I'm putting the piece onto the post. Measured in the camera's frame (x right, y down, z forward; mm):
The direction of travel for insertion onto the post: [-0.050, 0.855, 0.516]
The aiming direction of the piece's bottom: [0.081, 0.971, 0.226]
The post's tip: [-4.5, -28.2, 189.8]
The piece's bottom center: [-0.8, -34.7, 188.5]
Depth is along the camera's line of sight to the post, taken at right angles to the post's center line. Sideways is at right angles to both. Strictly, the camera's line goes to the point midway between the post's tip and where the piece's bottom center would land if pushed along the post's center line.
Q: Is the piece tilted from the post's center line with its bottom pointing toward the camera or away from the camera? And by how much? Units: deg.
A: toward, 18°
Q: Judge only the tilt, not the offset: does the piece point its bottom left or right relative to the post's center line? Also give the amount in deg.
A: right, 7°
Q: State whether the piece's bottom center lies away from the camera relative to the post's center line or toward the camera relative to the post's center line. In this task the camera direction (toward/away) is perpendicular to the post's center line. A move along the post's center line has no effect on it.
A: away
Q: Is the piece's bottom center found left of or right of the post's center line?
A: right
